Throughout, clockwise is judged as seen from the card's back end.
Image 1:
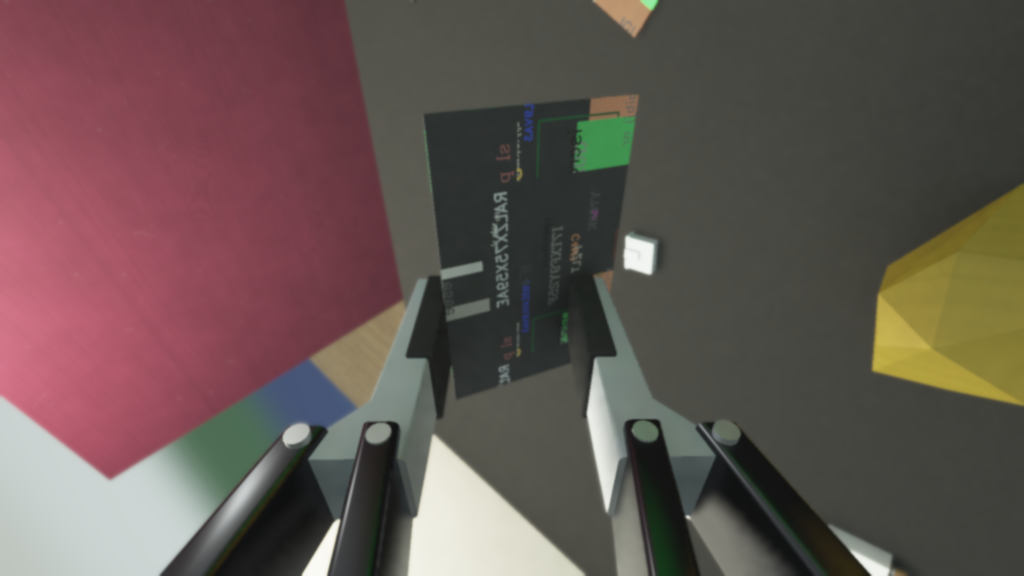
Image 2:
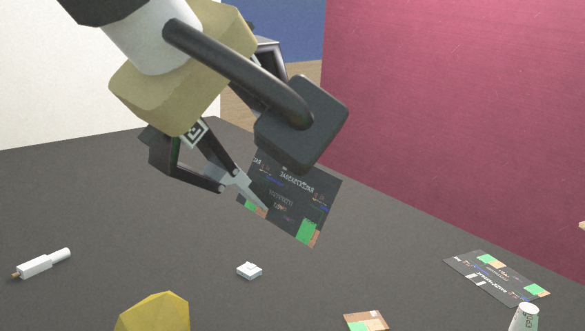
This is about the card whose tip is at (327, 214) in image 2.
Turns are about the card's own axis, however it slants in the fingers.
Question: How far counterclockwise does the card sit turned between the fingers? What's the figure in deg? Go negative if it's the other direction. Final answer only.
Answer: -23
